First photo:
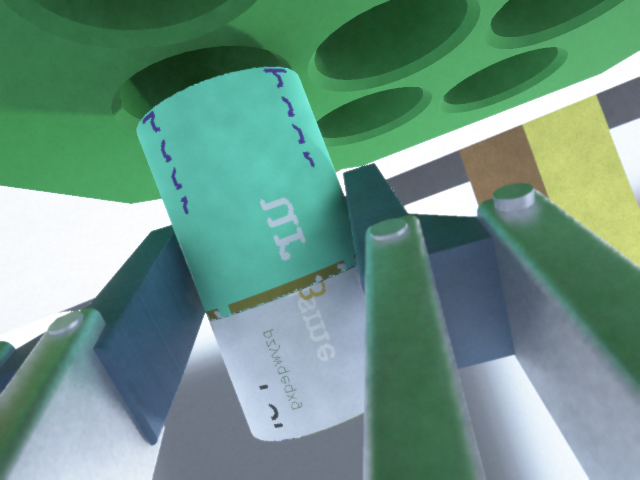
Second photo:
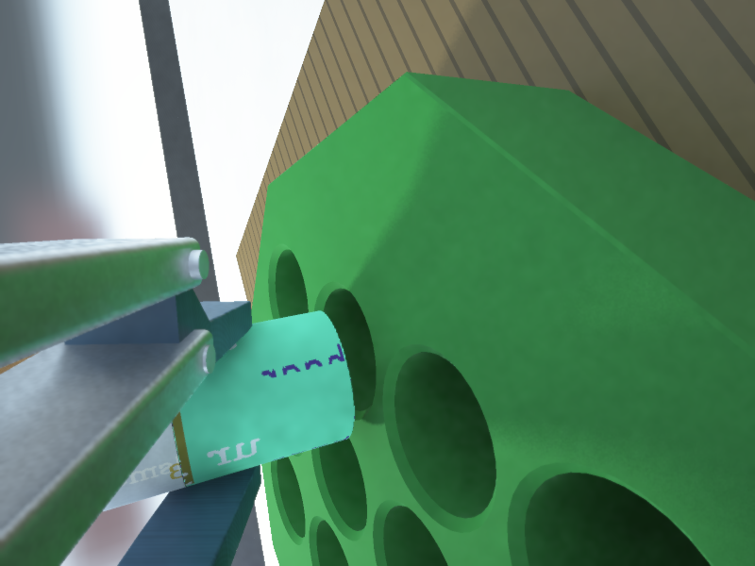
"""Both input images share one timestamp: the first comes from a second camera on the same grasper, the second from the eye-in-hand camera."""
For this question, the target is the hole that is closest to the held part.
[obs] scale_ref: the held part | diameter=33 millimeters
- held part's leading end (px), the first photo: [219, 106]
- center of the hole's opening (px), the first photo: [205, 97]
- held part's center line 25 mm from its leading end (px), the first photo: [265, 226]
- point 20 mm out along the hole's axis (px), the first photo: [231, 187]
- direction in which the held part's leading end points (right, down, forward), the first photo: [-0.36, -0.93, 0.00]
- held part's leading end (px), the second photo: [331, 373]
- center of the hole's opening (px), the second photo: [340, 350]
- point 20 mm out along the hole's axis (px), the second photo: [269, 365]
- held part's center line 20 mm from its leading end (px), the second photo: [253, 392]
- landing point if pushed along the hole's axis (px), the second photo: [351, 369]
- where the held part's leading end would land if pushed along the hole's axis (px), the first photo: [212, 81]
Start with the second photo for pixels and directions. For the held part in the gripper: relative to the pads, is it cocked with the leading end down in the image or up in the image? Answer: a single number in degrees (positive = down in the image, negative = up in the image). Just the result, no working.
-5
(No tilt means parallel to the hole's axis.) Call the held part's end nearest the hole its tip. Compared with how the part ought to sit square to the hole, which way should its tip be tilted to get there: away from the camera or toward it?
Away from the camera
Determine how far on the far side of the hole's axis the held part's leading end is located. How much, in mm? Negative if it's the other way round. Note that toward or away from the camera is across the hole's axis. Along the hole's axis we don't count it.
-4
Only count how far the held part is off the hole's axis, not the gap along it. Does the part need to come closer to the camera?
No.
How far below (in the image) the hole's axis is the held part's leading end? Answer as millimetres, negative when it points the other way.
5
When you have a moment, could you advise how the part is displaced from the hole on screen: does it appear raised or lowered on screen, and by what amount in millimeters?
Lowered, 5 mm
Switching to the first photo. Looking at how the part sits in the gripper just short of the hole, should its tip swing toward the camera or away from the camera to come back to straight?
Its tip should swing 6° away from the camera.
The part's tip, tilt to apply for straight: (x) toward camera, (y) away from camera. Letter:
y
